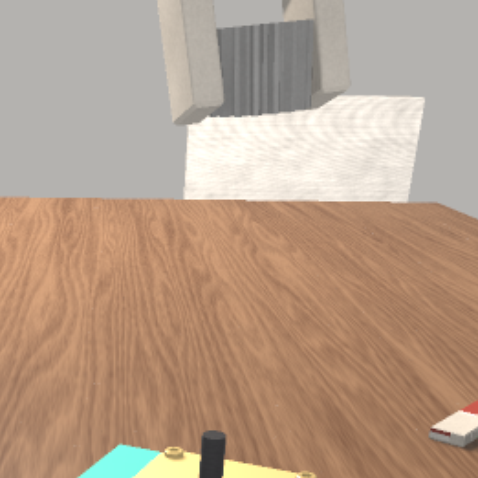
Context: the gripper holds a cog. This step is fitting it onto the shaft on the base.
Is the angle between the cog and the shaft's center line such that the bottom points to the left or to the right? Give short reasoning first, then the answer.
Bottom at [258, 111]
10 mm back along its center line: [258, 64]
If it were straight, that would be at [262, 63]
The difference has a component of 4.0 px to the left
At about 4.29 px/mm, that's 4.0 / 4.29 = 0.9 mm
Its tail end leans asin(0.9 / 10) = 5° that way, so its bottom points to the right
Final answer: right
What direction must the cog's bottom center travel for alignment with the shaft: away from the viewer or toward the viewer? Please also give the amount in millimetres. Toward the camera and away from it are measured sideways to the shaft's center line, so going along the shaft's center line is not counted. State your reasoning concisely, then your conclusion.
Bottom at [258, 111], shaft at [214, 434]
Gap along the axis ≈ 85.6 mm
Pushed straight on, it lands at [228, 442]
Its miss has a component of 6.5 px toward the viewer
Scale that way ≈ 1.26 px/mm
Offset = 6.5 / 1.26 = 5.2 mm
Final answer: 5.2 mm away
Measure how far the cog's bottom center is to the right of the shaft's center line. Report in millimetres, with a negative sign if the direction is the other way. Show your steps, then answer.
Bottom at [258, 111], shaft at [214, 434]
Gap along the axis ≈ 85.6 mm
Pushed straight on, it lands at [228, 442]
Its miss has a component of 15.1 px to the right
Scale that way ≈ 3.46 px/mm
Offset = 15.1 / 3.46 = 4.4 mm
Final answer: 4.4
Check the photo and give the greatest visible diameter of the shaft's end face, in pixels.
24
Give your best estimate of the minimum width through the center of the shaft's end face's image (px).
9
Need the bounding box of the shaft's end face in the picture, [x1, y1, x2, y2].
[202, 430, 226, 439]
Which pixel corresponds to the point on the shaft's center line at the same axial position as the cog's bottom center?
[240, 110]
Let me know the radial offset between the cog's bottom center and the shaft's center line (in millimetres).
6.8
